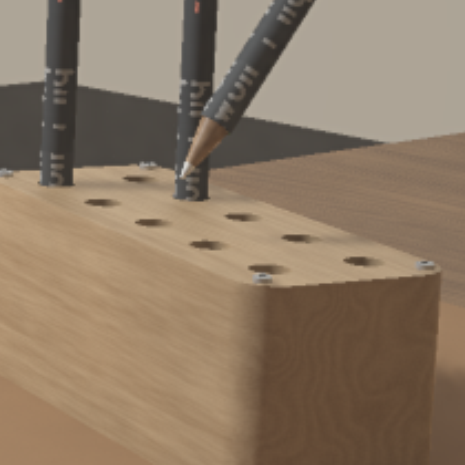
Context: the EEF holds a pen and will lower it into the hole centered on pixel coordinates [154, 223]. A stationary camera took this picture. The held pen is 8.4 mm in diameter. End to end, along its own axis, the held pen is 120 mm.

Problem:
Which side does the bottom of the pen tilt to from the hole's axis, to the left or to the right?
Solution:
Left
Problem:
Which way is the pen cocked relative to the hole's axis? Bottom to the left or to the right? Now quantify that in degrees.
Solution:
Left, 29°
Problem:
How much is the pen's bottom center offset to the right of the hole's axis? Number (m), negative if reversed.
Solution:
0.006
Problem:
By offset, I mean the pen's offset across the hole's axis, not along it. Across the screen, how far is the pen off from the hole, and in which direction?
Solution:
6 mm to the right
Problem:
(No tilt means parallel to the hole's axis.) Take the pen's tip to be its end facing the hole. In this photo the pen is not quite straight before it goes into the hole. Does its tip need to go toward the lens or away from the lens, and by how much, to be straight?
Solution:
Away from the lens, 19°
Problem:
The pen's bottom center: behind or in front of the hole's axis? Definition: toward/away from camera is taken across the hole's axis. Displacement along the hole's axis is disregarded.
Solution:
In front
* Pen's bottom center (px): (181, 178)
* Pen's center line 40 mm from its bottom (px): (272, 34)
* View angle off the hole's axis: 78°
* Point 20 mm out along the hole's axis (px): (158, 140)
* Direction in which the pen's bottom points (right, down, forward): [-0.54, 0.83, -0.15]
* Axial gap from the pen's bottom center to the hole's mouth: 0.014 m
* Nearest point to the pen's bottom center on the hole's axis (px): (157, 165)
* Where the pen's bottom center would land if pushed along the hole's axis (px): (178, 236)
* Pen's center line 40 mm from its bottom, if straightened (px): (190, 5)
